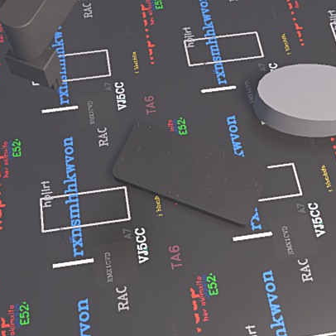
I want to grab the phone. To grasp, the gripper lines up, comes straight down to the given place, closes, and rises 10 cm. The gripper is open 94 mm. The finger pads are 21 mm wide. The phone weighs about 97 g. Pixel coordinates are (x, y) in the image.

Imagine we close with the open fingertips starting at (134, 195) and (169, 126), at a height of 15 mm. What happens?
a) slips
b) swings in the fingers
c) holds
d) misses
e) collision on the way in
d
